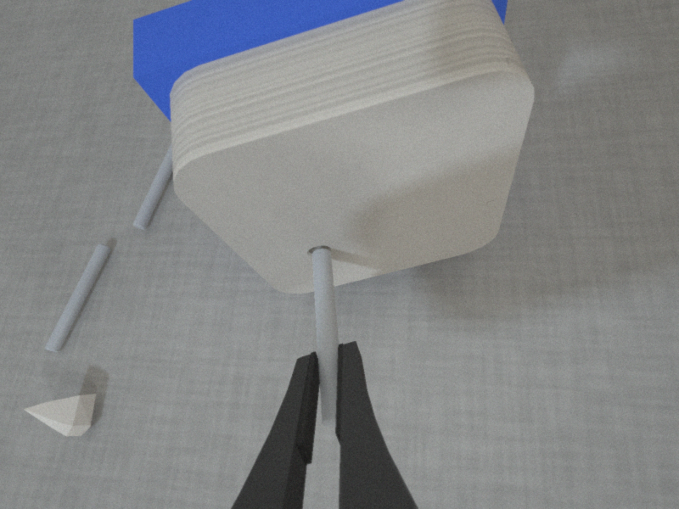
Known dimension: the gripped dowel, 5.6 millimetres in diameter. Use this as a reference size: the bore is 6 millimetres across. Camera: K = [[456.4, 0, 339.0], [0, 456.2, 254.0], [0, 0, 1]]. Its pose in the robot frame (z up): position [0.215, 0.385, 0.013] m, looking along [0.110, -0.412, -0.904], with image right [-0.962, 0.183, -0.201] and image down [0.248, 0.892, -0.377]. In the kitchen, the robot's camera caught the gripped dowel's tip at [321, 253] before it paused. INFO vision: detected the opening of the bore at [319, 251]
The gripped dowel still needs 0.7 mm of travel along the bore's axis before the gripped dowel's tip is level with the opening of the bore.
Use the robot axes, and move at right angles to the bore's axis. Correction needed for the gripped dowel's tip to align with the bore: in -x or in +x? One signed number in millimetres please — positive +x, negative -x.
0.6
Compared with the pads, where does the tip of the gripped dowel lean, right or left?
Right
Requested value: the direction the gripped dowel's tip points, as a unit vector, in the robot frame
[-0.06, -0.98, -0.21]
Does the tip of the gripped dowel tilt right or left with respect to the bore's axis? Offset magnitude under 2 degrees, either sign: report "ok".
Right
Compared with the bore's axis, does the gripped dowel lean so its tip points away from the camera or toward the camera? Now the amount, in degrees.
Away, 12 degrees
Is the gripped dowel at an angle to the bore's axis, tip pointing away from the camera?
Yes
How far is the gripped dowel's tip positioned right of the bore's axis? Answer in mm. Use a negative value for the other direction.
0.6
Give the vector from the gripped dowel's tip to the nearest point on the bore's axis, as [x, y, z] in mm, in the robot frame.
[0.6, 0.0, 0.3]
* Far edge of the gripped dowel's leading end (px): [322, 257]
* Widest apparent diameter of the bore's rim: 20 px
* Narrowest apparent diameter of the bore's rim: 9 px
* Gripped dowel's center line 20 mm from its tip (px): [325, 312]
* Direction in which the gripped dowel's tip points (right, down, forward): [-0.08, -0.80, 0.59]
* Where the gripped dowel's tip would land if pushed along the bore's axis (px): [321, 251]
